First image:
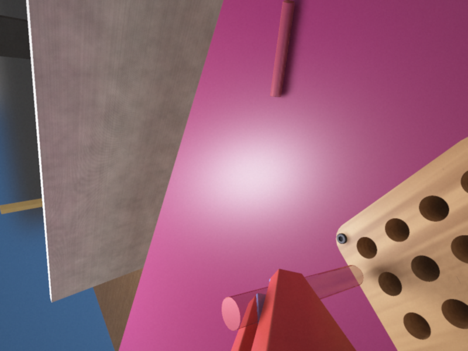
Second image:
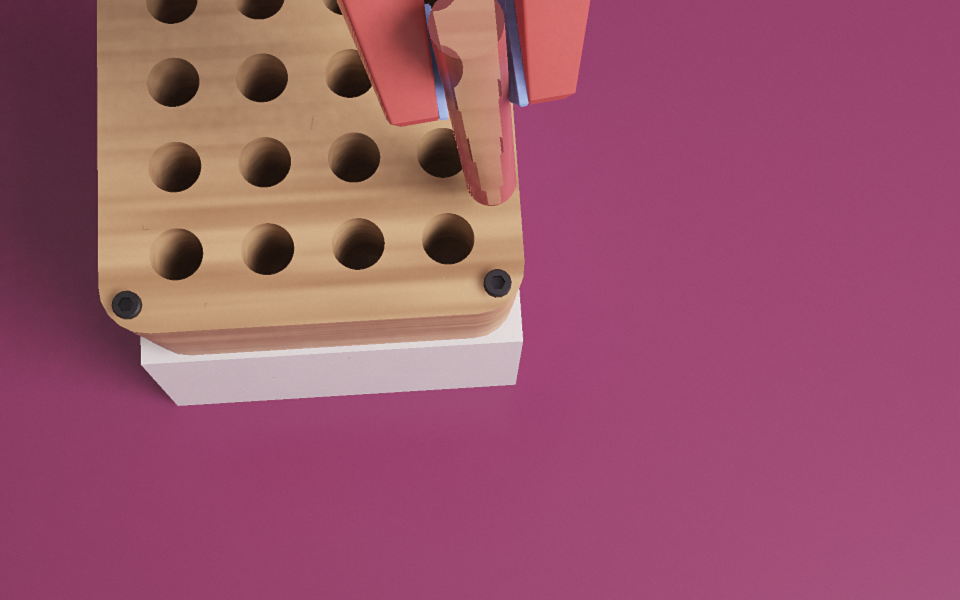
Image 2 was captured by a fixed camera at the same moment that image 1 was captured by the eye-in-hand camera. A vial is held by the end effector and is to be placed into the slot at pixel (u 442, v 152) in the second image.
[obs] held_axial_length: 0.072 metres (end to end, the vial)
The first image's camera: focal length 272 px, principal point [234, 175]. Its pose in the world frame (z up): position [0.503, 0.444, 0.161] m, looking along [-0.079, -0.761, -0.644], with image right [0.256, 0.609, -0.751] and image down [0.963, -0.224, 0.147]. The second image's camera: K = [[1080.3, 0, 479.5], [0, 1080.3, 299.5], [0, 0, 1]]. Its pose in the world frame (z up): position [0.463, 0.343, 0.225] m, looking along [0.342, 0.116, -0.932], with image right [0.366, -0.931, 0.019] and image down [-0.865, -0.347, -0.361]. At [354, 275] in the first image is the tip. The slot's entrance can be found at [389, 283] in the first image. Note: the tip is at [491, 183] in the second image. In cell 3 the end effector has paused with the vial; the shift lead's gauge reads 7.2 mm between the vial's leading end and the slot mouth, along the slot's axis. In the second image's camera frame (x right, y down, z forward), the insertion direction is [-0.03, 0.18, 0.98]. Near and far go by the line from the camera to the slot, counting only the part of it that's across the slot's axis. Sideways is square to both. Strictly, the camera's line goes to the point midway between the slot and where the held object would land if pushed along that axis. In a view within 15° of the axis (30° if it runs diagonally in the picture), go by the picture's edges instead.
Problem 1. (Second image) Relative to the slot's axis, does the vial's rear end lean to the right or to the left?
left

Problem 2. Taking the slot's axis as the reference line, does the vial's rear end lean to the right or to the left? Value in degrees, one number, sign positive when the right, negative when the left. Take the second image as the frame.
-5

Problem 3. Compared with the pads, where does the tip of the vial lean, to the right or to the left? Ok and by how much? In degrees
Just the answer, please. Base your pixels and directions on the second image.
7 deg right

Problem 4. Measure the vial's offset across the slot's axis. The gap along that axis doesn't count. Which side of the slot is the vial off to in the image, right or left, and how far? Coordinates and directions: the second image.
Right, 10 mm

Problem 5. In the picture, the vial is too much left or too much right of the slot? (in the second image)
Too much right

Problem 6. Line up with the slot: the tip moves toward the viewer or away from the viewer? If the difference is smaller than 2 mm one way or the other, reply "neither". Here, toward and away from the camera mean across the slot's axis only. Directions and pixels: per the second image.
away

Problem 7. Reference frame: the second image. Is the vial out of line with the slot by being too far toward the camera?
Yes

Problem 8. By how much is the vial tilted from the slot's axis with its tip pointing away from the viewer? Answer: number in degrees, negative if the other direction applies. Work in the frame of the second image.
1

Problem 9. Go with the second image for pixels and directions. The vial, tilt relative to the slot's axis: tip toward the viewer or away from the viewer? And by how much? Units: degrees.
1 deg away
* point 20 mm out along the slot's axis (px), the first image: [364, 294]
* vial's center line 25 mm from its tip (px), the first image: [322, 285]
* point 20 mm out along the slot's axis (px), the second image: [442, 117]
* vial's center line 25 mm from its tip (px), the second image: [485, 141]
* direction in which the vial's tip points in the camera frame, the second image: [0.05, 0.17, 0.98]
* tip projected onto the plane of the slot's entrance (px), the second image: [489, 193]
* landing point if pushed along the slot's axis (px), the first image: [363, 272]

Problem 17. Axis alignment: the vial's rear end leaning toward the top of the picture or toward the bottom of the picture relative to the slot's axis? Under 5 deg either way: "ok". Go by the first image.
ok
